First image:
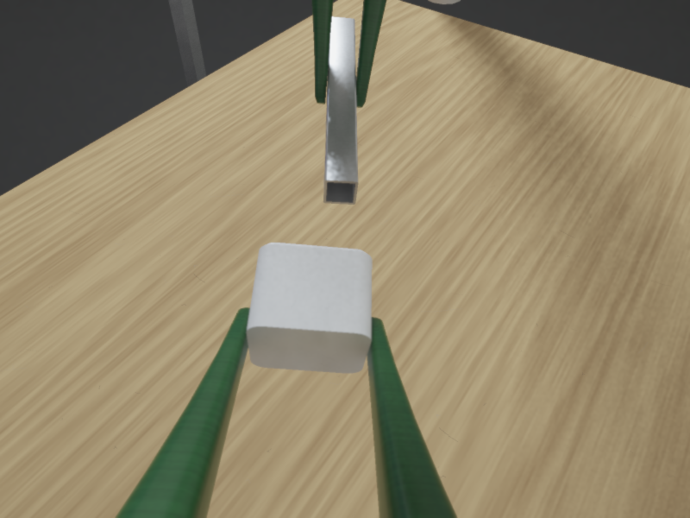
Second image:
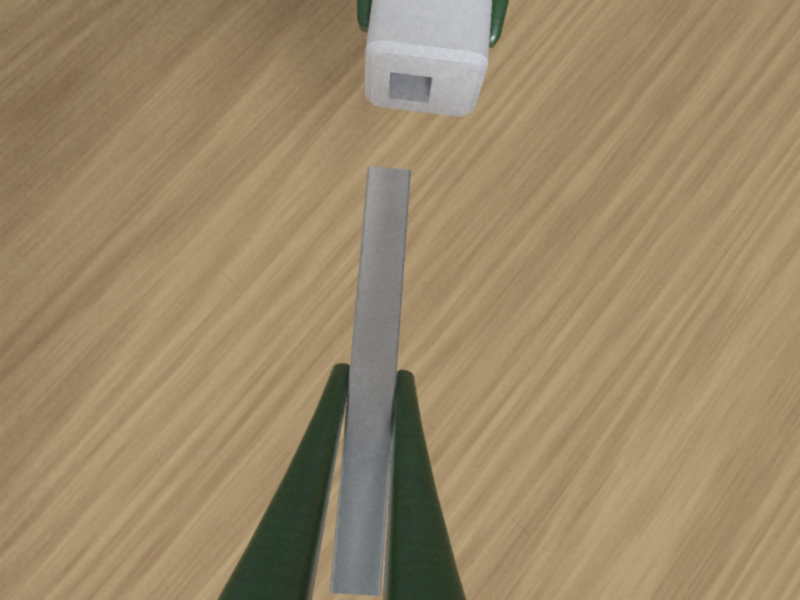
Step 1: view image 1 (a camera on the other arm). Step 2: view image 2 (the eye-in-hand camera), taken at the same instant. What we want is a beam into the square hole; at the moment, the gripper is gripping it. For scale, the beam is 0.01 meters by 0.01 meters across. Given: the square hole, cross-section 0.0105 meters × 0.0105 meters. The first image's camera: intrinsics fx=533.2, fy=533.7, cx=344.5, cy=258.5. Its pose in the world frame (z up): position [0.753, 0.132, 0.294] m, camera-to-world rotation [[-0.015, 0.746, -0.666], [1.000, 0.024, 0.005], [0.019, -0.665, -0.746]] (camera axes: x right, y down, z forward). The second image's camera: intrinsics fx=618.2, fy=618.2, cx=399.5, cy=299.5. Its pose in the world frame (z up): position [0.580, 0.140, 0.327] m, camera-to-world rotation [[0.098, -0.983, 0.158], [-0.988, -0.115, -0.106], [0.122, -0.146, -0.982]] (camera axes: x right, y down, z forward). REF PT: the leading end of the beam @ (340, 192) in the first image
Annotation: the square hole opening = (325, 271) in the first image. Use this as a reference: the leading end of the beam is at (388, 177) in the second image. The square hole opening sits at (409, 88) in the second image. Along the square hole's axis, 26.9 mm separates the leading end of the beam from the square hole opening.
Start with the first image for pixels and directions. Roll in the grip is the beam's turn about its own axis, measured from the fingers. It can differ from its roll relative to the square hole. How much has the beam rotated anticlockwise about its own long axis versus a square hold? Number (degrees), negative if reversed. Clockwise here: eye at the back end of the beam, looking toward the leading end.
-1
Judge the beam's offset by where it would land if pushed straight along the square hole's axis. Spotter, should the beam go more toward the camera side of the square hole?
No
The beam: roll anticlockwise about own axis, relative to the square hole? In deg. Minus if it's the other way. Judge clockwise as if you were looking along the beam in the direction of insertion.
-1
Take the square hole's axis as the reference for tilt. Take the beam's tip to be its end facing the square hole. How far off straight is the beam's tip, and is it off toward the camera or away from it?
3°, toward the camera
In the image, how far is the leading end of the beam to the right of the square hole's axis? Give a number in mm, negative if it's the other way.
2.8
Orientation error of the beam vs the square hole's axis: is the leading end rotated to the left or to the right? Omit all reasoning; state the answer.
right
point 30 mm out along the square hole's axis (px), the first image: (331, 188)
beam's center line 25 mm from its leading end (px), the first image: (340, 137)
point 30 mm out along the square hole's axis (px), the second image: (398, 194)
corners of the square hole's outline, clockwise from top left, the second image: (390, 72), (432, 77), (428, 102), (388, 98)
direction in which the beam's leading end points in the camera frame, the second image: [0.07, -0.97, 0.24]
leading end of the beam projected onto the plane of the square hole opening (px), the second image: (399, 81)
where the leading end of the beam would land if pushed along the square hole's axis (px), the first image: (336, 267)
